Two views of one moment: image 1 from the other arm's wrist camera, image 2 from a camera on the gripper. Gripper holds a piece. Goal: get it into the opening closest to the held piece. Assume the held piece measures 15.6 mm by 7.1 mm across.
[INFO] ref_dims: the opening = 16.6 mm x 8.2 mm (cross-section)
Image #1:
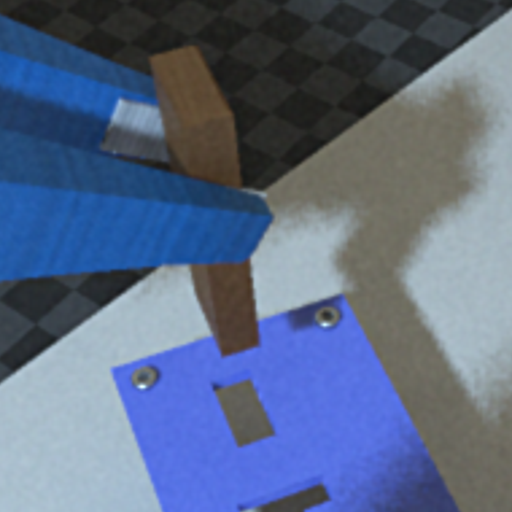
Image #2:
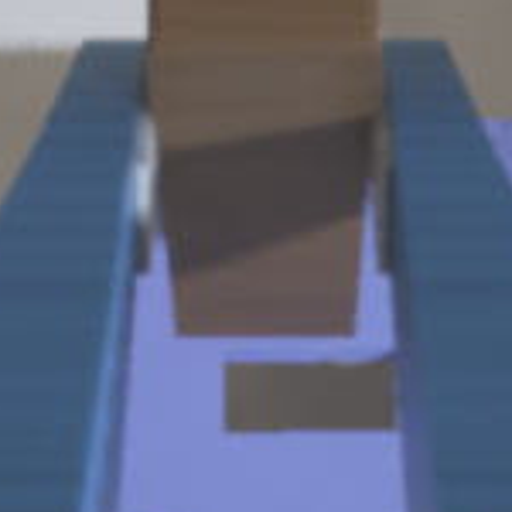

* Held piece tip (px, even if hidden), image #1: (227, 322)
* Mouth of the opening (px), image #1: (243, 407)
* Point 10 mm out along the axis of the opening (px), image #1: (239, 377)
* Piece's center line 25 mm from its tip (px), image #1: (212, 223)
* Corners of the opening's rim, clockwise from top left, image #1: (209, 381), (249, 368), (278, 433), (238, 448)
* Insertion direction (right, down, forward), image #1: [0.00, 0.54, 0.84]
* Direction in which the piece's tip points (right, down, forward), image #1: [0.00, 0.54, 0.84]
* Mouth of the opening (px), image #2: (310, 390)
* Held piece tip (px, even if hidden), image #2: (265, 302)
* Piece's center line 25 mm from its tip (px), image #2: (264, 180)
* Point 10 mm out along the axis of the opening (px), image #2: (311, 353)
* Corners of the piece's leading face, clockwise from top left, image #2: (185, 270), (346, 270), (347, 333), (183, 333)
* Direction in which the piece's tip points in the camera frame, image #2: [0.00, 0.55, 0.84]
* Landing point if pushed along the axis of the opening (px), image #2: (266, 386)
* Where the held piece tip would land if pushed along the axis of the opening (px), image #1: (238, 390)
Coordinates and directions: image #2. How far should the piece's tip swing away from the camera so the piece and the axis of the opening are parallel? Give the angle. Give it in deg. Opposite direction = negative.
0
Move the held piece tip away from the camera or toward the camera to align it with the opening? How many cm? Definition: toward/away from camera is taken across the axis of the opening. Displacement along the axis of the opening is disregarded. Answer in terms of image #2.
0.03 cm toward
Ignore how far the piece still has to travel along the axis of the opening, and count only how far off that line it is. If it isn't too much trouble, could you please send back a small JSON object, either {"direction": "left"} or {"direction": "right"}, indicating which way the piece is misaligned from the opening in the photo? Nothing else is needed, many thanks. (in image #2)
{"direction": "left"}
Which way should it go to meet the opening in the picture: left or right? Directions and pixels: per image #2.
Right
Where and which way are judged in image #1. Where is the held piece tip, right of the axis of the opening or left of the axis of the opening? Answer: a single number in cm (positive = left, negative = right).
0.05
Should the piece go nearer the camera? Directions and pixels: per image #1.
Yes
